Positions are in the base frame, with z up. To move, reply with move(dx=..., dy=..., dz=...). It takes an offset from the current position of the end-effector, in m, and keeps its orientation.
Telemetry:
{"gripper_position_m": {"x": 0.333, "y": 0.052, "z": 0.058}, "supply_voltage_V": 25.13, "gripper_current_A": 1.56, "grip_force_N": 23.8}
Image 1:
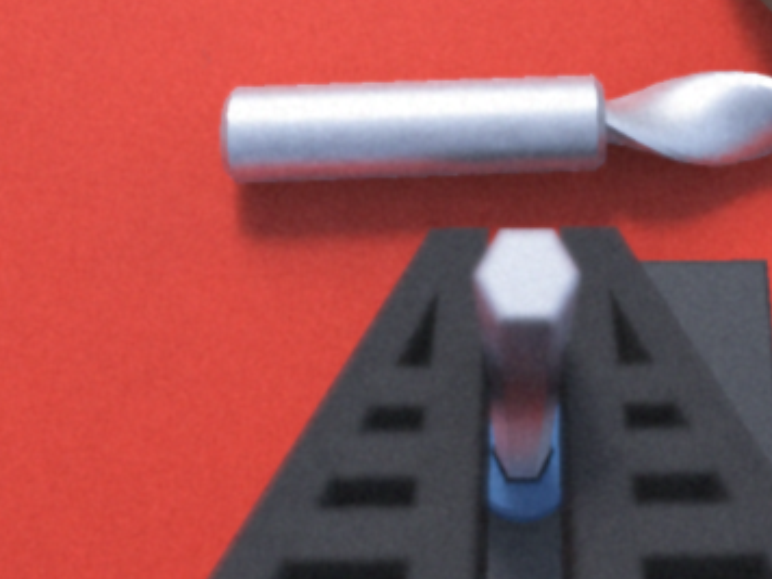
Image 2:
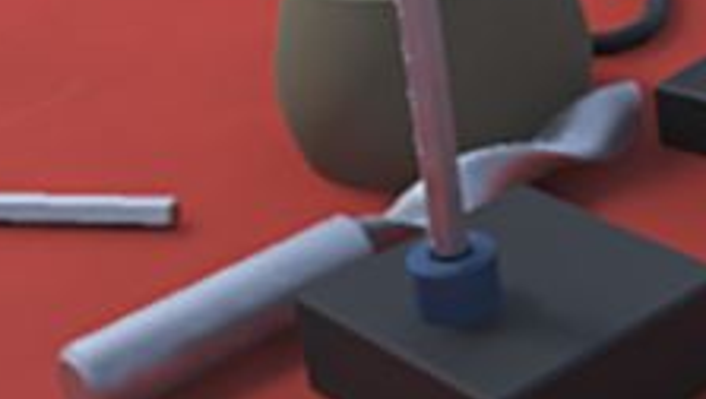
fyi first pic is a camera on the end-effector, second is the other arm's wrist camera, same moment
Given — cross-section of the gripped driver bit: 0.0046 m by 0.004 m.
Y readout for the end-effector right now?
0.052 m
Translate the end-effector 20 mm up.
move(dx=0.000, dy=0.000, dz=0.020)
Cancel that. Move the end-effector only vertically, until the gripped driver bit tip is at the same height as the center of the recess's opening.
move(dx=0.000, dy=0.000, dz=0.000)
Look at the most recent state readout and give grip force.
23.8 N
